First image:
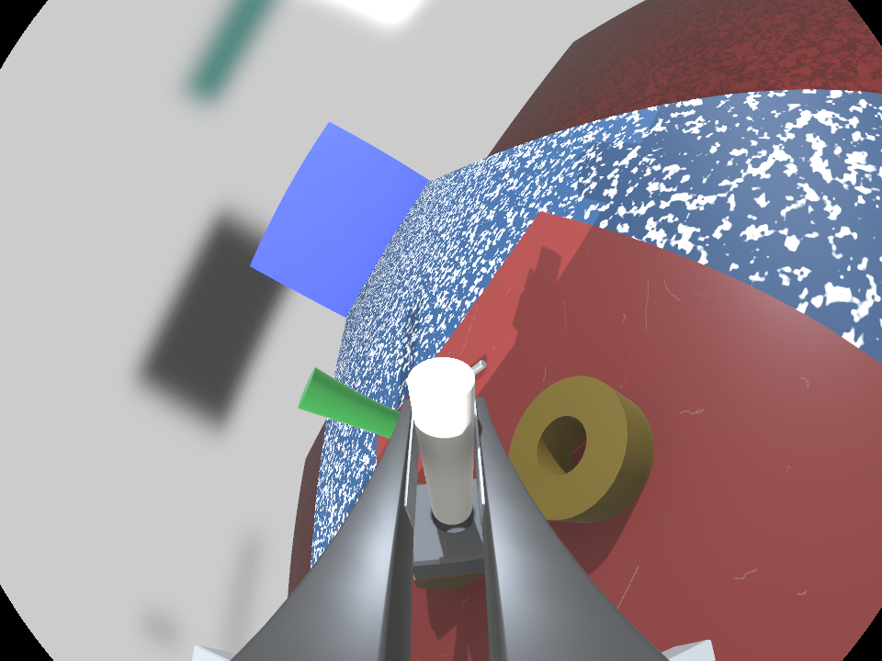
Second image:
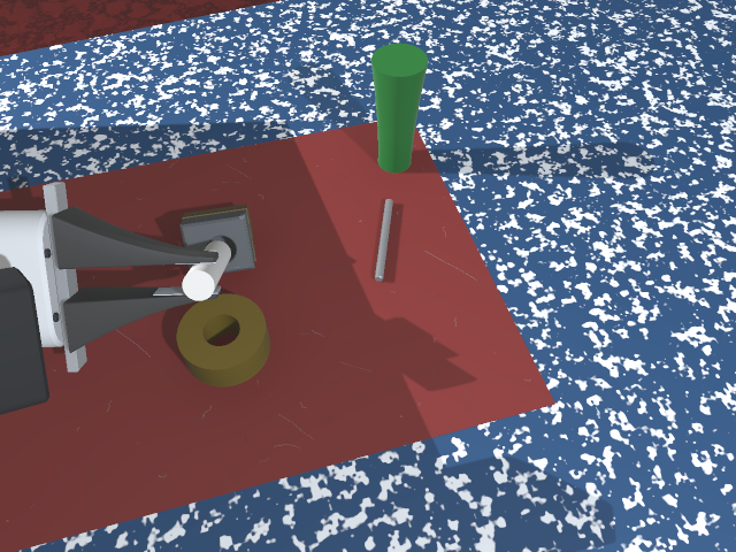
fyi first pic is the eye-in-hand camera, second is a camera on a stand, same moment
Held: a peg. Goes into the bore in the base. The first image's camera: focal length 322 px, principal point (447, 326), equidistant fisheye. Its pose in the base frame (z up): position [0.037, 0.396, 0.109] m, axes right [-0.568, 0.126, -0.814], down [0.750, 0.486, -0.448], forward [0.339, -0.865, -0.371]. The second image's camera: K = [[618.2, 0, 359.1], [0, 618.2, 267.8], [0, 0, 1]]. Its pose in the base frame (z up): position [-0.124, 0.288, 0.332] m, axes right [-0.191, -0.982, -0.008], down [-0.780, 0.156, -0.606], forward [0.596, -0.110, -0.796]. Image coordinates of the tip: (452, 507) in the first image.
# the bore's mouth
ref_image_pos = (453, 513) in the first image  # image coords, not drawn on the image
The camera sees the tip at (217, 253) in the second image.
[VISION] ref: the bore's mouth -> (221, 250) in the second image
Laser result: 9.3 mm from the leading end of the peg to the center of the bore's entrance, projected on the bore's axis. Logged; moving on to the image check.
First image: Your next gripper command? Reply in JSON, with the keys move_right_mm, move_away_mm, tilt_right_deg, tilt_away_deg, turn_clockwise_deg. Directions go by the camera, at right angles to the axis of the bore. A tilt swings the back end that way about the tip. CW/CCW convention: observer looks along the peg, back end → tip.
{"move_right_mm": 0.4, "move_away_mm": 1.6, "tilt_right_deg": 2, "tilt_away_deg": 4, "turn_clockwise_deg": 0}
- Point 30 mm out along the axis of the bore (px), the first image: (453, 476)
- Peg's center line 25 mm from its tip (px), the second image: (212, 263)
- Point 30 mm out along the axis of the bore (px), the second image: (218, 263)
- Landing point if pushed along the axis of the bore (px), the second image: (218, 249)
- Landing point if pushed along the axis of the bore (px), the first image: (452, 516)
